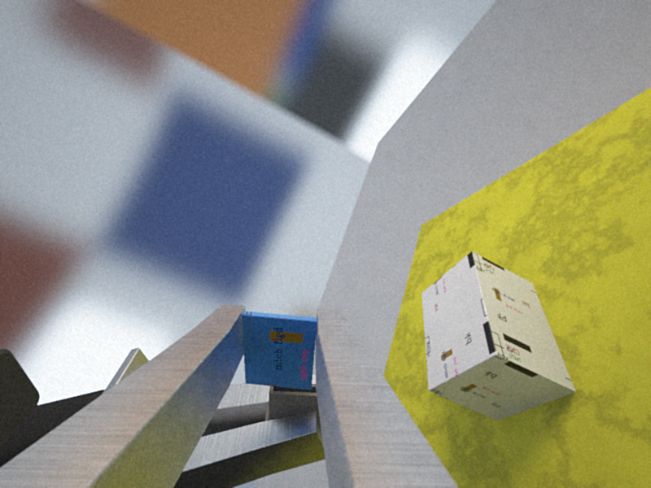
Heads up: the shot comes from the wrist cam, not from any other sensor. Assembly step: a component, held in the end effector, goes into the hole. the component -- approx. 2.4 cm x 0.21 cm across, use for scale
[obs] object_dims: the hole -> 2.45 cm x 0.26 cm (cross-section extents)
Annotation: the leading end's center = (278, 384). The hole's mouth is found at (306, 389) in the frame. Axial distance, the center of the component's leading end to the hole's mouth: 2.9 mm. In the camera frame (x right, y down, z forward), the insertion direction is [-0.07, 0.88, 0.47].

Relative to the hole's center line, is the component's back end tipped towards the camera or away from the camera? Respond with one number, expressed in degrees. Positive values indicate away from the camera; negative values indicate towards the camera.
0
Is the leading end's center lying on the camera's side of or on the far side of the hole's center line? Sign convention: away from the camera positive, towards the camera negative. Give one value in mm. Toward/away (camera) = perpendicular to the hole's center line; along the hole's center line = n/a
-0.5
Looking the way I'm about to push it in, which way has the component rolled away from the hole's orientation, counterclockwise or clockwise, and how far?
Clockwise, 4°.
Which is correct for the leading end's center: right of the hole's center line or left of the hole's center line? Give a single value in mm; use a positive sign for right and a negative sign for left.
-10.1
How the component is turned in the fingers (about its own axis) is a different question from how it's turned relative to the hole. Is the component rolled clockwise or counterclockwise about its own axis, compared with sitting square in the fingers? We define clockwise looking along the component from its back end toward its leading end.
Clockwise
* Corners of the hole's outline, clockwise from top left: (273, 385), (338, 387), (339, 393), (272, 391)
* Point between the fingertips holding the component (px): (280, 330)
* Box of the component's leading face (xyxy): [245, 379, 311, 390]
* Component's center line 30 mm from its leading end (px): (279, 320)
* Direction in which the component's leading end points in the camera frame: [-0.07, 0.88, 0.47]
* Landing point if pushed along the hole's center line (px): (278, 390)
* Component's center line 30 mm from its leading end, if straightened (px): (279, 320)
